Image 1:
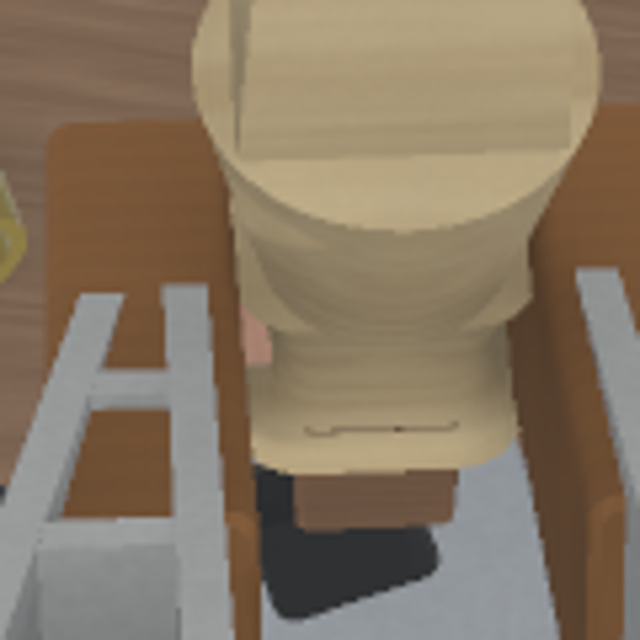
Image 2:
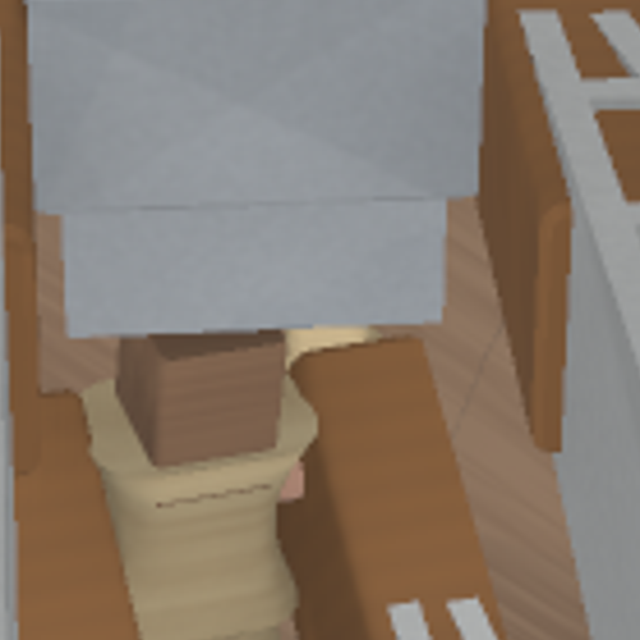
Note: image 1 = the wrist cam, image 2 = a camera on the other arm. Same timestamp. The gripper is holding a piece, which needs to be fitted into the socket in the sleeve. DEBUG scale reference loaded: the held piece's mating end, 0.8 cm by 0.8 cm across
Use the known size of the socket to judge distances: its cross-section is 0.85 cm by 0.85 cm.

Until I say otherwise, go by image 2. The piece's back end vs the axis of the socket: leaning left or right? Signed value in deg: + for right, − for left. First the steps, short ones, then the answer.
Tip at (205, 312)
20 mm back along its center line: (182, 563)
If it were straight, that would be at (207, 574)
The difference has a component of 25.4 px left
At about 16.09 px/mm, that's 25.4 / 16.09 = 1.6 mm
Its back end leans asin(1.6 / 20) = 5° that way, so its tip points right
Final answer: -5
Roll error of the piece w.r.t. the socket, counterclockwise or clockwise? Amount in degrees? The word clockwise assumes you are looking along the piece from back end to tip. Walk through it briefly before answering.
Across its tip, its midline runs from (143, 322) to (265, 303)
Matched to the socket, that would run from (140, 311) to (269, 314)
So it's rolled about 16° clockwise
Final answer: 16° clockwise
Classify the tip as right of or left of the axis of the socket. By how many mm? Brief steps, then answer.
Tip at (205, 312), socket at (242, 229)
Gap along the axis ≈ 6.0 mm
Pushed straight in, it lands at (204, 229)
Its miss has a component of 38.2 px left
Scale that way ≈ 17.16 px/mm
Offset = 38.2 / 17.16 = 2.2 mm
Final answer: 2.2 mm left
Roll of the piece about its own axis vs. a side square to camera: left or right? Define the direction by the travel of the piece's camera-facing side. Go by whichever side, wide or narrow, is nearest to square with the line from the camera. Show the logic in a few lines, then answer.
Across its tip, its midline runs from (143, 322) to (265, 303)
Square to the camera, that would run from (140, 307) to (269, 318)
So it's rolled about 22° right
Final answer: right
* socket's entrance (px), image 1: (334, 522)
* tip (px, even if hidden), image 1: (370, 460)
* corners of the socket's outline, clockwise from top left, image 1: (232, 477), (384, 427), (438, 568), (283, 620)
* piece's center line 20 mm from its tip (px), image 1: (383, 264)
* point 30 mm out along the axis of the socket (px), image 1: (312, 273)
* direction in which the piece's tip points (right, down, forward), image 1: [-0.05, 0.50, 0.87]
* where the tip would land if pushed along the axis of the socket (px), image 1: (373, 506)
